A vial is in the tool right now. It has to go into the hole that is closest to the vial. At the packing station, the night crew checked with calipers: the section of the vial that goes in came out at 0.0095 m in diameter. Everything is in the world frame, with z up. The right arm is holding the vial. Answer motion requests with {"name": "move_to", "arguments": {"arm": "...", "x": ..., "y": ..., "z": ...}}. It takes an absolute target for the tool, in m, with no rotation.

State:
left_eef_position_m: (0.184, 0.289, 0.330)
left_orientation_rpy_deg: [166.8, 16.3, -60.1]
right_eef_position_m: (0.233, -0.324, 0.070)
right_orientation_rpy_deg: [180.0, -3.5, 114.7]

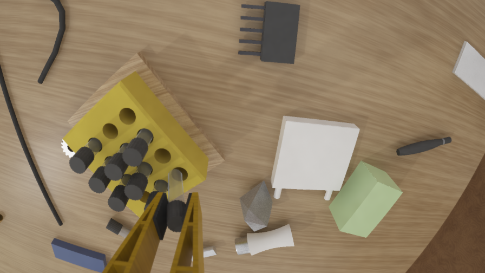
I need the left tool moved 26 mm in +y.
{"name": "move_to", "arguments": {"arm": "left", "x": 0.184, "y": 0.315, "z": 0.330}}
